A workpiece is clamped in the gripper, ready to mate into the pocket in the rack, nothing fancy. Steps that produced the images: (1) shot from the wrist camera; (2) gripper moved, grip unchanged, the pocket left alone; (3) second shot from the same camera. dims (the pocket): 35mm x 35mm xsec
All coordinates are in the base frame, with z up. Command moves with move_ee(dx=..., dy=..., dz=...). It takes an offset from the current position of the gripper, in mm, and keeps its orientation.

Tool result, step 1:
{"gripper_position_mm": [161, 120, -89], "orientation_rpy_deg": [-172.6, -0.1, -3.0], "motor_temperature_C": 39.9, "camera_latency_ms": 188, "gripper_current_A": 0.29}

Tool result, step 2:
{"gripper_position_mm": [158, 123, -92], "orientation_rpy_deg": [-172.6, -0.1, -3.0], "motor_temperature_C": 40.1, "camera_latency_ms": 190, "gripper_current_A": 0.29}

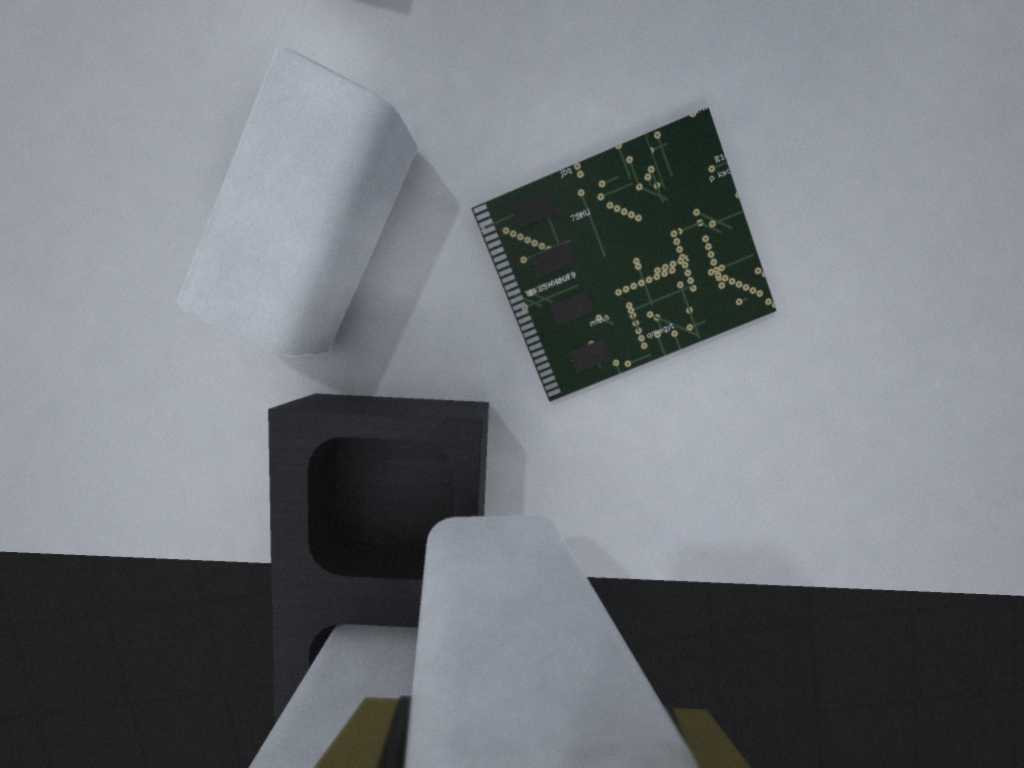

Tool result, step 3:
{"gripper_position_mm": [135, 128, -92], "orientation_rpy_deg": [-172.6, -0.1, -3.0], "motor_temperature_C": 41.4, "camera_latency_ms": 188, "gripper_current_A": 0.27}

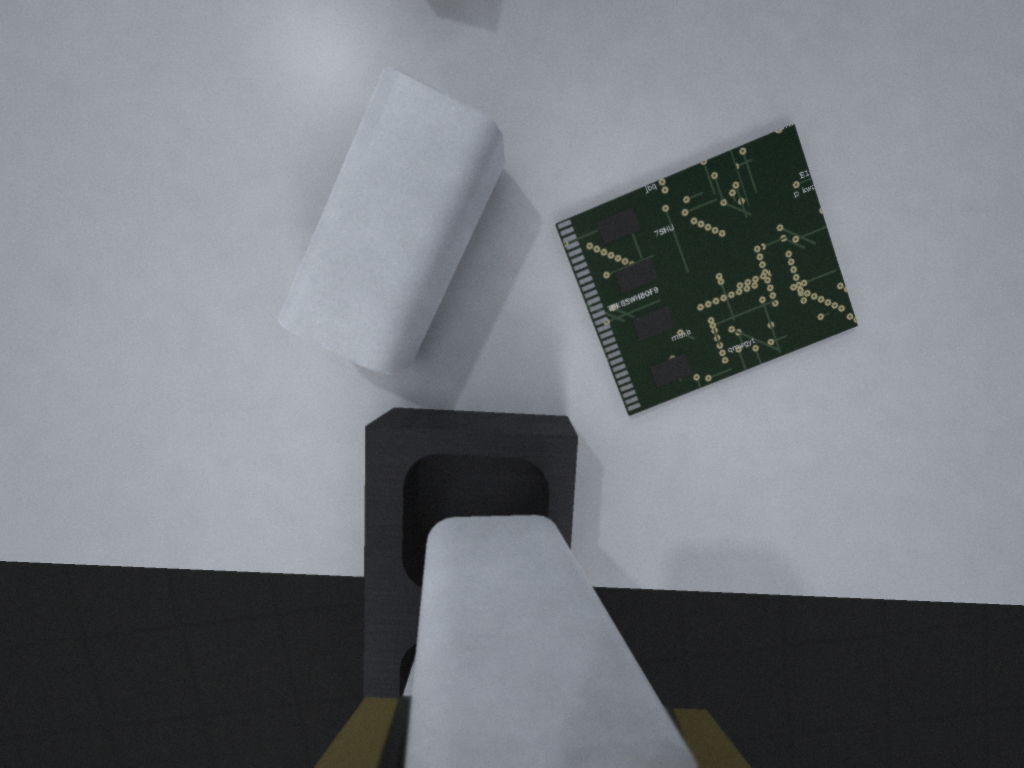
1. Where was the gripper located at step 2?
[158, 123, -92]

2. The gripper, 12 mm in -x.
move_ee(dx=-12, dy=0, dz=0)
